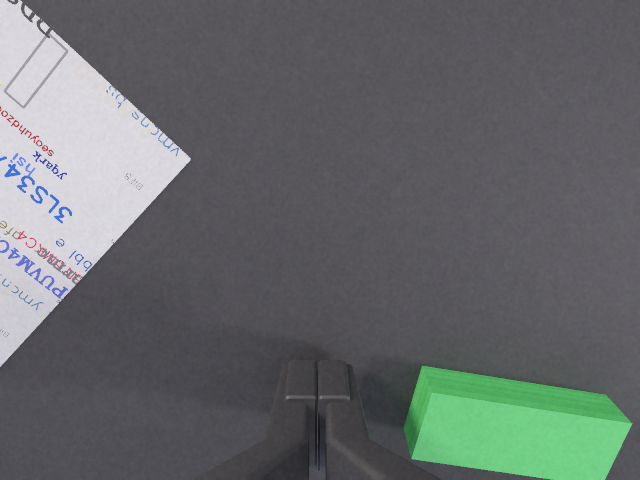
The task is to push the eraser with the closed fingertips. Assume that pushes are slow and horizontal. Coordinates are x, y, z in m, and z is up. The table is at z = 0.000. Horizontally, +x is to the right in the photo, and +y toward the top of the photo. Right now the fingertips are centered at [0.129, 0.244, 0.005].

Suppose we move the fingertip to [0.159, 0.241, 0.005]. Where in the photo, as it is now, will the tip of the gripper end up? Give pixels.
[428, 403]

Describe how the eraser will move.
It slides along with almost no turn.
